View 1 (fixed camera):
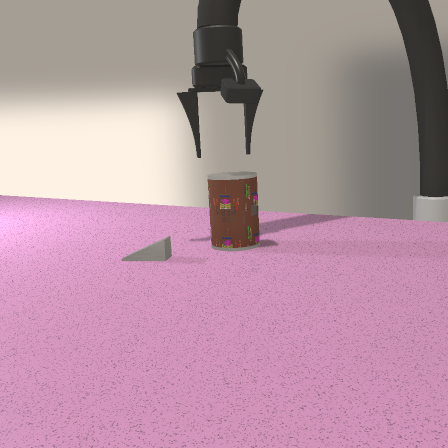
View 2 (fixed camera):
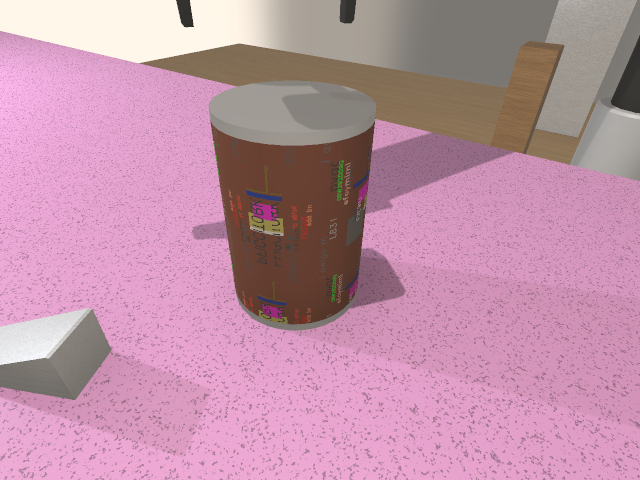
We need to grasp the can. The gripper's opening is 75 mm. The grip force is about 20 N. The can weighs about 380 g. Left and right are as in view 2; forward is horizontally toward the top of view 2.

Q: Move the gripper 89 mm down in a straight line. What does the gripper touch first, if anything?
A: Nothing
